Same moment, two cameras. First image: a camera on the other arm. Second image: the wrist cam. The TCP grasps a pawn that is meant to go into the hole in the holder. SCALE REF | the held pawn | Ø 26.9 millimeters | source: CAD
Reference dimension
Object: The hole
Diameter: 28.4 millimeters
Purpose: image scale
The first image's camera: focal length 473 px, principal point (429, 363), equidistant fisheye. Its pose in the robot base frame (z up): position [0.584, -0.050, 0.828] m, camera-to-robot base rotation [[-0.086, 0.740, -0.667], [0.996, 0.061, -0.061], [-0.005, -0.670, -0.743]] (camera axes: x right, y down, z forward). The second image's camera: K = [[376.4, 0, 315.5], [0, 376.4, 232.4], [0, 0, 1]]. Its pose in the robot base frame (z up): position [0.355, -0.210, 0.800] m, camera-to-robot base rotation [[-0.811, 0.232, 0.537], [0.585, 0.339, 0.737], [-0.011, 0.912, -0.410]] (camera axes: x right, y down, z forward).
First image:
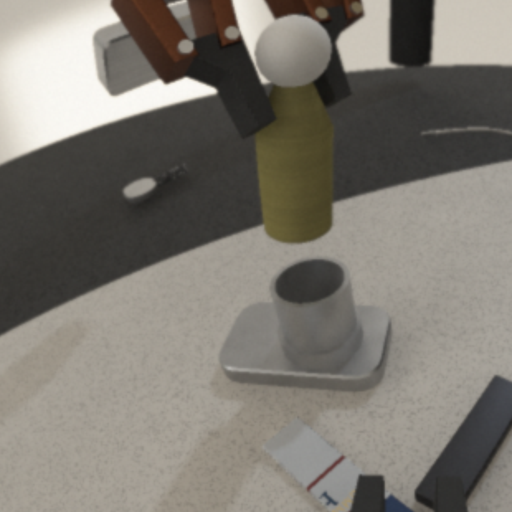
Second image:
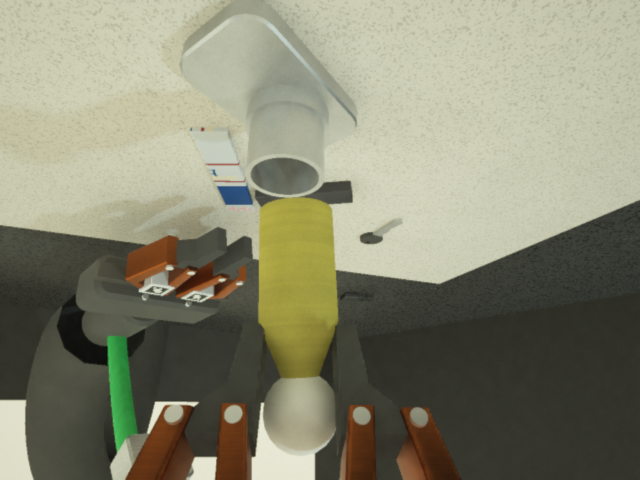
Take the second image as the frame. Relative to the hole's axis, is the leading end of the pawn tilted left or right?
Left
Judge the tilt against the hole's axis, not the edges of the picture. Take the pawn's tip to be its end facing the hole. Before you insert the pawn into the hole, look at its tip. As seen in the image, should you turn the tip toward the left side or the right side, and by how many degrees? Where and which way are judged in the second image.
The right side, 3 degrees
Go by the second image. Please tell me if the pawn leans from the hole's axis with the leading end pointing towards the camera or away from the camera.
Towards
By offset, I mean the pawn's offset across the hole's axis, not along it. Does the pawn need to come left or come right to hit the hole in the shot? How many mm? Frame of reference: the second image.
Left, 4.8 mm
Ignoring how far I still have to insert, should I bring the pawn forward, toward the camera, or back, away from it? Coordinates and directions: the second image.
I should bring it back.
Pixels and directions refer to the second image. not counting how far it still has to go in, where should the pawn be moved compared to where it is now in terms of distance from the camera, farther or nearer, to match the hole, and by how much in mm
farther, 9.3 mm
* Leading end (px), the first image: (298, 224)
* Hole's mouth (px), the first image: (309, 280)
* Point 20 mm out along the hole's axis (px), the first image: (300, 237)
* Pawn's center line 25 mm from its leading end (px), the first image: (295, 167)
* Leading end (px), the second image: (295, 211)
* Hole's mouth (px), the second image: (285, 177)
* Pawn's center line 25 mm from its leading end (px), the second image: (297, 277)
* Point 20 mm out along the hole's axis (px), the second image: (282, 221)
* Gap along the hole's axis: 20.0 mm
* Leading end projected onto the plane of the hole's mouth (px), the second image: (297, 165)
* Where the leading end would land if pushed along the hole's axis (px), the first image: (306, 265)
